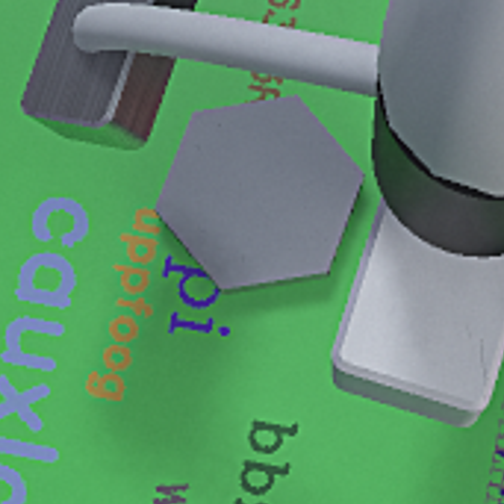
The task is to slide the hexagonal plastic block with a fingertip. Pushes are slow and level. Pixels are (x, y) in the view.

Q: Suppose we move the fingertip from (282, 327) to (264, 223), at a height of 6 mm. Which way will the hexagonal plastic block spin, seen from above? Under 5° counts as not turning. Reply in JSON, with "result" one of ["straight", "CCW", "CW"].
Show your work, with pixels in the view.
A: In the view, it goes mostly up.
The center of mass is at (260, 194).
The push's line passes through the center of mass.
Pushing up, through the center of mass, slides it with almost no turn.
Answer: {"result": "straight"}
